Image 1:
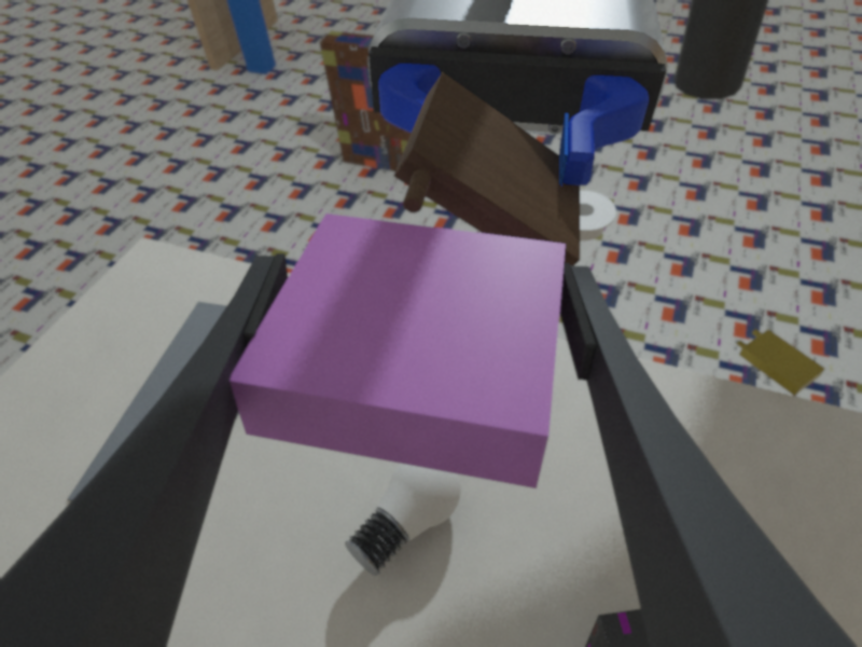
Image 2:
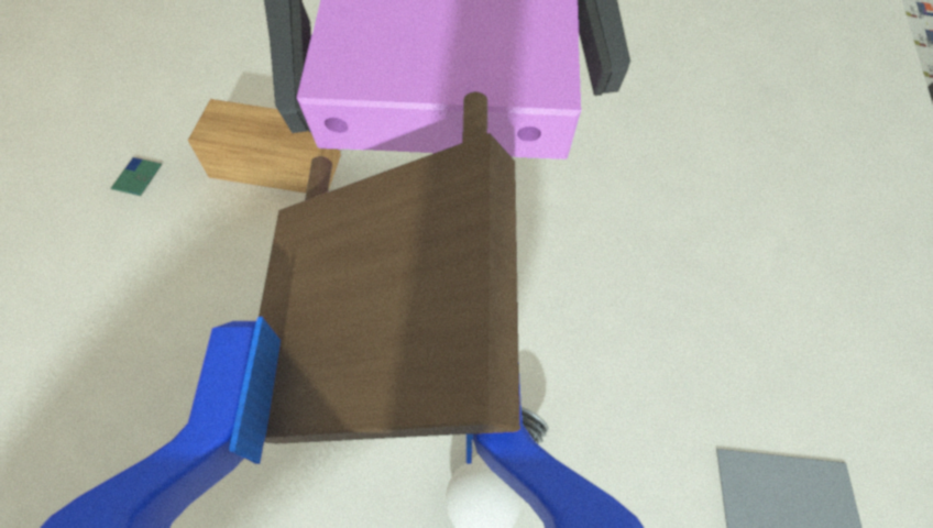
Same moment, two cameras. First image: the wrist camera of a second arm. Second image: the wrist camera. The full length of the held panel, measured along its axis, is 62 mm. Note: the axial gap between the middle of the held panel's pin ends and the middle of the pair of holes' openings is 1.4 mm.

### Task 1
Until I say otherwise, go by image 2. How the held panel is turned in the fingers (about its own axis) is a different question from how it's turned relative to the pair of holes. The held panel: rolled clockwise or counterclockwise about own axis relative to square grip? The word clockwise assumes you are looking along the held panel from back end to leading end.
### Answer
Counterclockwise
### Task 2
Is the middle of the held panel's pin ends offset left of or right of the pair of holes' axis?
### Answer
Left
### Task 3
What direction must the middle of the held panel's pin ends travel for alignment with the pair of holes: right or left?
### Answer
Right
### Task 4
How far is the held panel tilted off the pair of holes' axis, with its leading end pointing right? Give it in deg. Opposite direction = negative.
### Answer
-2
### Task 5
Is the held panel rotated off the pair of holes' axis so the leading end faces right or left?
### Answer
Left
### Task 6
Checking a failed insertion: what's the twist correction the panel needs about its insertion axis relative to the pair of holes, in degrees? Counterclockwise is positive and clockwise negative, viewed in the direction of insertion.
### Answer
-32°
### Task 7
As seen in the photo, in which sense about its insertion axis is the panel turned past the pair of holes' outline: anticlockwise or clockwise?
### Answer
anticlockwise
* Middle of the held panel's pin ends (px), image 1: [483, 251]
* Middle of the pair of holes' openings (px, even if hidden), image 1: [448, 251]
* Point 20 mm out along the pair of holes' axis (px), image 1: [462, 206]
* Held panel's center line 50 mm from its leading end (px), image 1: [501, 152]
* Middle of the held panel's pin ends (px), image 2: [392, 131]
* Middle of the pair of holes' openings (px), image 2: [432, 129]
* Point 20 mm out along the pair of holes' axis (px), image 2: [423, 210]
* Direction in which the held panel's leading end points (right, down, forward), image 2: [0.02, -0.91, 0.41]
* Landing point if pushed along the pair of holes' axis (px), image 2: [392, 126]
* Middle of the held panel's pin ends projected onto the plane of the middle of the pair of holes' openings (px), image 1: [482, 254]
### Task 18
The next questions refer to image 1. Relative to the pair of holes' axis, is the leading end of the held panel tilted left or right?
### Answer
Right
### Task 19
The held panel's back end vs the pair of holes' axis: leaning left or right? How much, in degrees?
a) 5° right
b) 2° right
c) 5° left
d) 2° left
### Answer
d
